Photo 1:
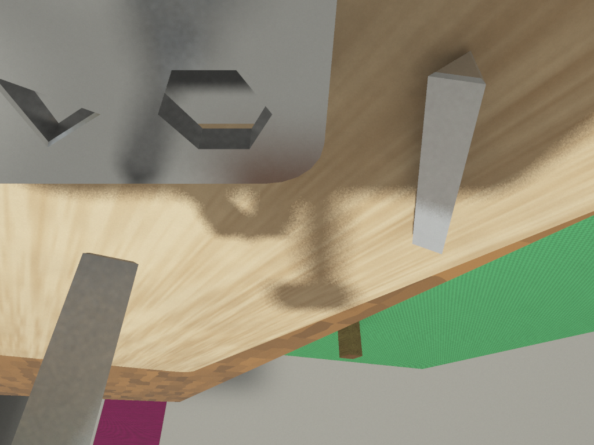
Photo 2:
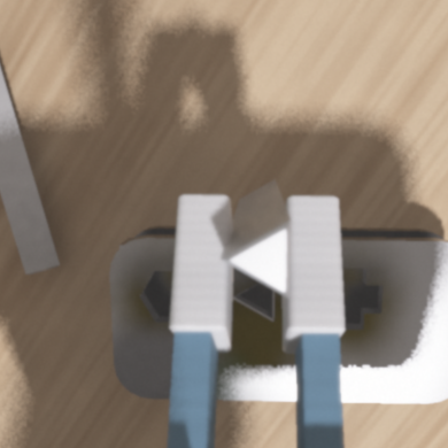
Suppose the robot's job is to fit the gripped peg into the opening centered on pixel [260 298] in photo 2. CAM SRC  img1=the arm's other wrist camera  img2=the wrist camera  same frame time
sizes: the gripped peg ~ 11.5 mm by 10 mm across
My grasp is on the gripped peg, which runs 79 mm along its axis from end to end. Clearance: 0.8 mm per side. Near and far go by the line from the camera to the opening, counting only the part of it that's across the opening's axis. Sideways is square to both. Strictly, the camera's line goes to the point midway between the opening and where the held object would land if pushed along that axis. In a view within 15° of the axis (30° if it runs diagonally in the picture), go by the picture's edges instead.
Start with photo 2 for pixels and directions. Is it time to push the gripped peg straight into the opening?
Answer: No. Shift the gripped peg 0.7 mm left and 33.1 mm down in the image. Then slide it straight in.
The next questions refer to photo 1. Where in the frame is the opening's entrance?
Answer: (46, 114)
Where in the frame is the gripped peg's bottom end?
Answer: (110, 261)
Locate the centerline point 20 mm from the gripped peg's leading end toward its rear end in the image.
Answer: (81, 351)
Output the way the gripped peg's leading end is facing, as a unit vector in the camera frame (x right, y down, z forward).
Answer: [0.00, -0.84, 0.54]
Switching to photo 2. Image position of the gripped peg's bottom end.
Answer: (262, 199)
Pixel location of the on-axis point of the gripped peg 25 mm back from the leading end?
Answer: (263, 210)
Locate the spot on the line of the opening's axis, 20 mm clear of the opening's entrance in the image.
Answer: (260, 318)
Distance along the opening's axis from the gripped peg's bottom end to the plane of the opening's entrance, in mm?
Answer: 12.0 mm
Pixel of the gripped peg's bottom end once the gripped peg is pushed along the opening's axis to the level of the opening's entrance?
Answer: (262, 194)
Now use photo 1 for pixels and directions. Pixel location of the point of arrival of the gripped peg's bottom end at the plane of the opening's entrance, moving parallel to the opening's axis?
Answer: (124, 218)
